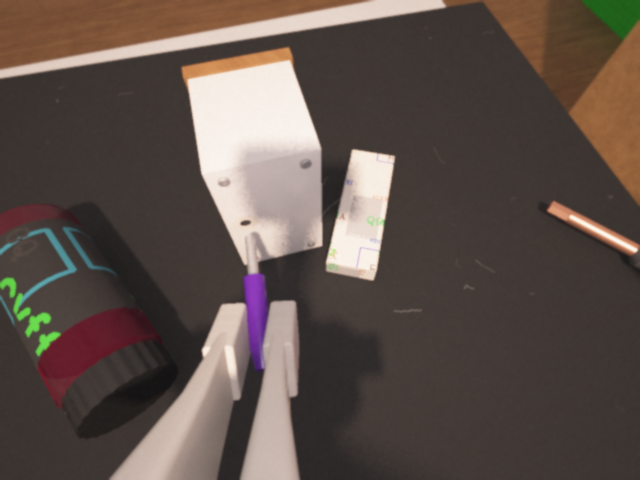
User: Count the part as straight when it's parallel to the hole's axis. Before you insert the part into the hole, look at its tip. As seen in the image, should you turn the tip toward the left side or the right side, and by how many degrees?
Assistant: The left side, 5 degrees
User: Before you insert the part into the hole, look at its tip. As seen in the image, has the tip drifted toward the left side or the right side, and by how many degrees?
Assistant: The right side, 5 degrees
